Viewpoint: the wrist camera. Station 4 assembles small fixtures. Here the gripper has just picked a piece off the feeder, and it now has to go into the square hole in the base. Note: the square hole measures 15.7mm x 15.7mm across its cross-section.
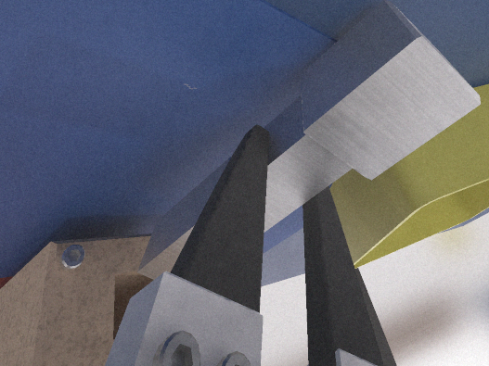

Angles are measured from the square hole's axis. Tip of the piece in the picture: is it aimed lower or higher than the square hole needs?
lower

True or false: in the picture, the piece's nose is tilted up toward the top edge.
False

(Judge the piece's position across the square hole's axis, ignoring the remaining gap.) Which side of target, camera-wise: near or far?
Far.

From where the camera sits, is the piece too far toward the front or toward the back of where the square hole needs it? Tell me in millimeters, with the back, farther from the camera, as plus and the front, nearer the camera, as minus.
+3.2 mm

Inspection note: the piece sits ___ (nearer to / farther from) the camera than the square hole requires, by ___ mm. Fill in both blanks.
Farther from, 3.2 mm

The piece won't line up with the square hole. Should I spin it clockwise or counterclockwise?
Spin it 27° counterclockwise.

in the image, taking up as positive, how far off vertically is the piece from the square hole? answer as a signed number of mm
+5.8 mm

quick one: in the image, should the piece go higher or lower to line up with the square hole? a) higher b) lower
b

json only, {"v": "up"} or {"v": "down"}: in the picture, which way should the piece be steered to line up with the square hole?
{"v": "down"}
